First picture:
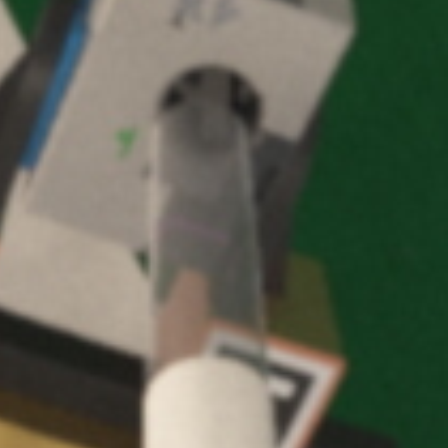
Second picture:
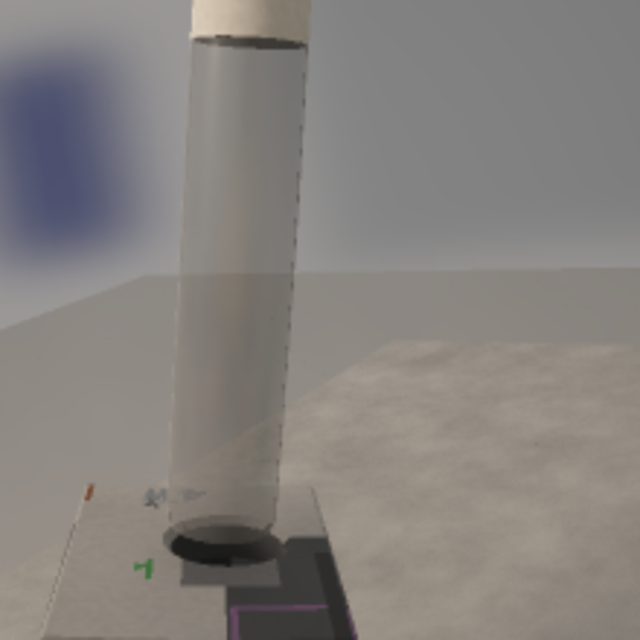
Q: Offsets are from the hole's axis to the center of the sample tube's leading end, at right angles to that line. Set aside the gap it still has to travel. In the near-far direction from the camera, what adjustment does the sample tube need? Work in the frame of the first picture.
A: Move it nearer the camera.
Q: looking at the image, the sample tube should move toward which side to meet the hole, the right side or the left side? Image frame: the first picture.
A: the right side
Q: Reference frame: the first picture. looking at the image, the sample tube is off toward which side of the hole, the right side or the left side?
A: the left side
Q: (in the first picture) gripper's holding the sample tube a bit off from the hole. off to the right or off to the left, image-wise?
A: to the left
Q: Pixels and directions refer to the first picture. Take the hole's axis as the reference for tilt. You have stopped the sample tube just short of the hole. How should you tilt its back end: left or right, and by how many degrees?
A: Left, 3°
